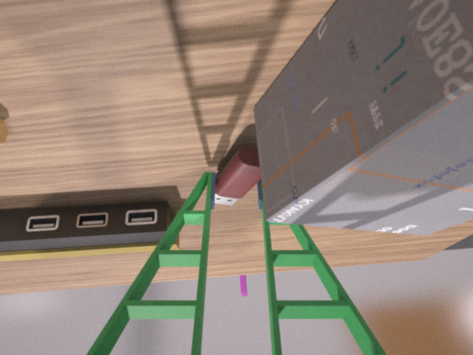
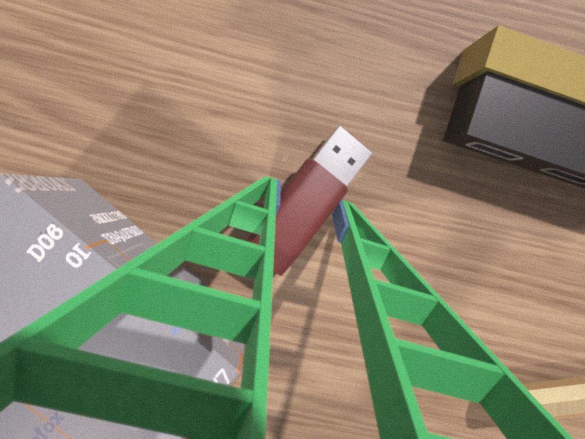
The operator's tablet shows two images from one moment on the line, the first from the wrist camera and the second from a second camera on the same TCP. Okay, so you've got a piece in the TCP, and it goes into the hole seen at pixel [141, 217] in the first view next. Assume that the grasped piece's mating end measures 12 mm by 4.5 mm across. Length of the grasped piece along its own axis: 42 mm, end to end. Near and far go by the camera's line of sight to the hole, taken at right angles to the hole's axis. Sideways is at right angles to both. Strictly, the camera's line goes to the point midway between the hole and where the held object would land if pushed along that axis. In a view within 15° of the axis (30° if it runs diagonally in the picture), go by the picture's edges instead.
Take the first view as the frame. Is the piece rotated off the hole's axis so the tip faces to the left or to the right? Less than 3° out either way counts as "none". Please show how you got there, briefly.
Tip at [220, 199]
30 mm back along its center line: [243, 172]
If it were straight, that would be at [216, 169]
The difference has a component of 24.2 px to the right
At about 2.56 px/mm, that's 24.2 / 2.56 = 9.5 mm
Its back end leans asin(9.5 / 30) = 18° that way, so its tip points to the left
Final answer: left
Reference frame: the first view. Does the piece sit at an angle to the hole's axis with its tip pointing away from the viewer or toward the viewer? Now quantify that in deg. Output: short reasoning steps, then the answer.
Tip at [220, 199]
30 mm back along its center line: [243, 172]
If it were straight, that would be at [216, 169]
The difference has a component of 10.4 px toward the viewer
At about 2.35 px/mm, that's 10.4 / 2.35 = 4.4 mm
Its back end leans asin(4.4 / 30) = 8° that way, so its tip points away from the viewer
Final answer: 8° away
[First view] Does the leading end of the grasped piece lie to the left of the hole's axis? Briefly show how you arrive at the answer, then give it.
Tip at [220, 199], hole at [141, 217]
Gap along the axis ≈ 8.5 mm
Pushed straight in, it lands at [220, 206]
Its miss has a component of 77.6 px to the right
Scale that way ≈ 2.12 px/mm
Offset = 77.6 / 2.12 = 36.6 mm
Final answer: no
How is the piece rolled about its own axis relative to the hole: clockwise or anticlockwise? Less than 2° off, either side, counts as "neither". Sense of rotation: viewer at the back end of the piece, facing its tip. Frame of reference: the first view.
clockwise
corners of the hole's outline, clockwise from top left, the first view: [128, 212], [154, 211], [154, 221], [127, 222]
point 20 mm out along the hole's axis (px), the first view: [129, 201]
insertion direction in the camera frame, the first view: [0.00, 0.44, 0.90]
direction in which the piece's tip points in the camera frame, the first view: [-0.35, 0.41, 0.84]
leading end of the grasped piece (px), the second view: [354, 139]
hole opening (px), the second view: [493, 151]
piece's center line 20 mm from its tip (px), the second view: [310, 196]
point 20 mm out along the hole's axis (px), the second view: [471, 219]
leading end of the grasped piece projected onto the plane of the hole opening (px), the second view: [363, 110]
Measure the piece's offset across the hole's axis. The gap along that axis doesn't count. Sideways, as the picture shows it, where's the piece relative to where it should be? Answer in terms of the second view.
Too far left
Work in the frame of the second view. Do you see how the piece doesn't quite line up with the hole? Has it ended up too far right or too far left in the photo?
It's ended up too far left.
